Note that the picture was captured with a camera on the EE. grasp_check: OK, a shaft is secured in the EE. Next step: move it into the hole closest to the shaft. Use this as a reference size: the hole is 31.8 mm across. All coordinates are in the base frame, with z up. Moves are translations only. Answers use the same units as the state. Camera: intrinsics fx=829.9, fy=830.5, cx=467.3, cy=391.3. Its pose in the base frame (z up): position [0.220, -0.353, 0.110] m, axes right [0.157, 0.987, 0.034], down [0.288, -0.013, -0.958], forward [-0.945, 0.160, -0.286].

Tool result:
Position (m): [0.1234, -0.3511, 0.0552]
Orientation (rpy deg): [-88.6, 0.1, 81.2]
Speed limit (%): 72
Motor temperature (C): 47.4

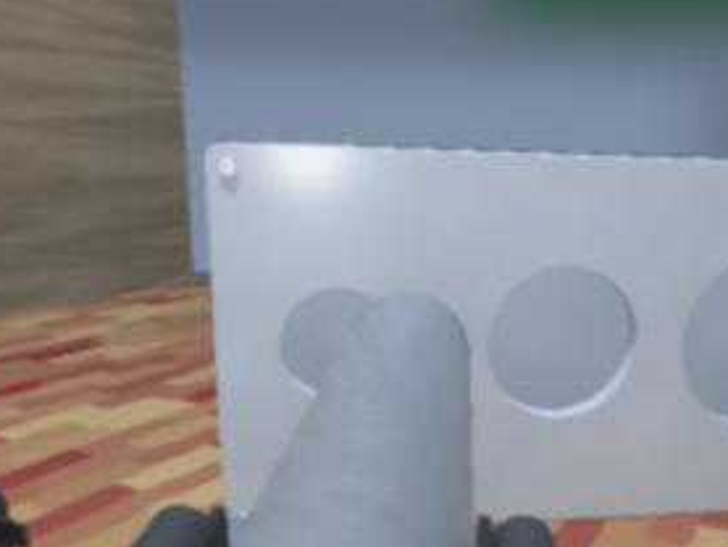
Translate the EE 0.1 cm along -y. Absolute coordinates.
[0.1234, -0.3521, 0.0552]
